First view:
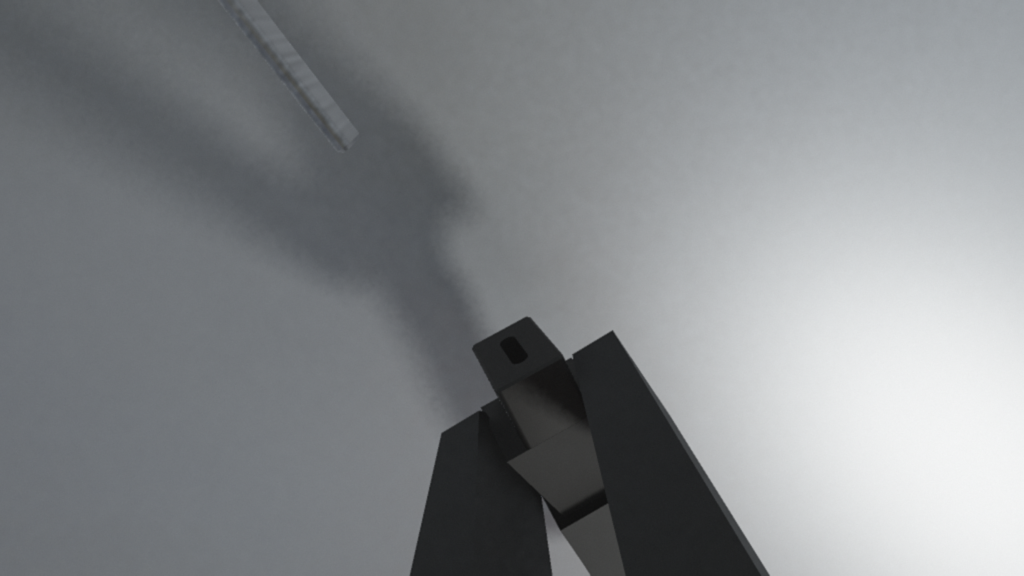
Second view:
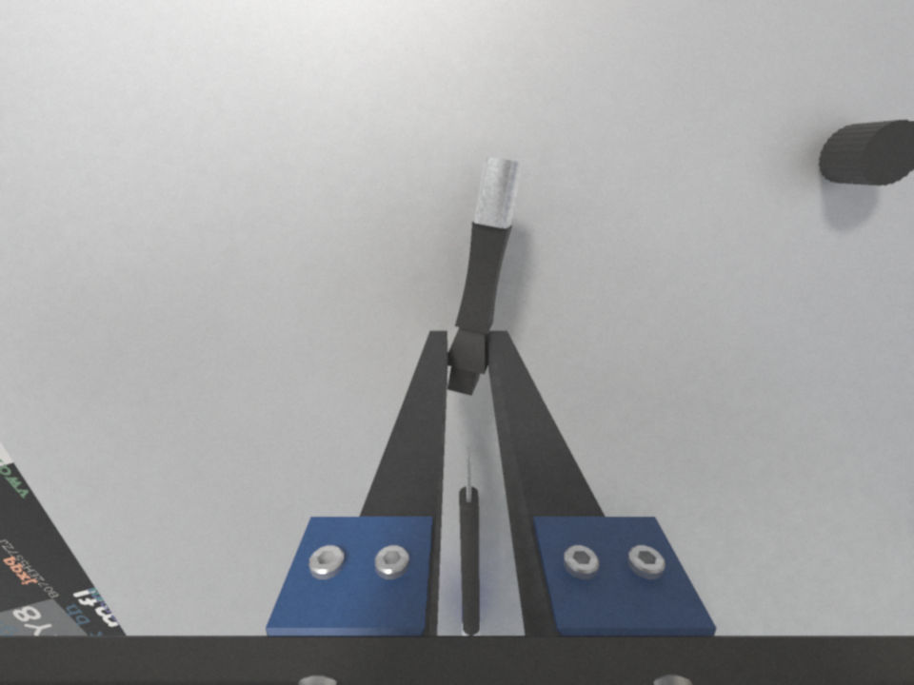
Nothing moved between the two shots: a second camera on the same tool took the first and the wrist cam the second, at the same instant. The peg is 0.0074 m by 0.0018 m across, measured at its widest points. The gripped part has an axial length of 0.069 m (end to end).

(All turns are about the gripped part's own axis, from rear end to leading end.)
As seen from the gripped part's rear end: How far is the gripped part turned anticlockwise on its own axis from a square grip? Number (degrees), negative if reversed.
-13
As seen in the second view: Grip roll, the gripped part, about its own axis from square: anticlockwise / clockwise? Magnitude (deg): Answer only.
Clockwise, 13°
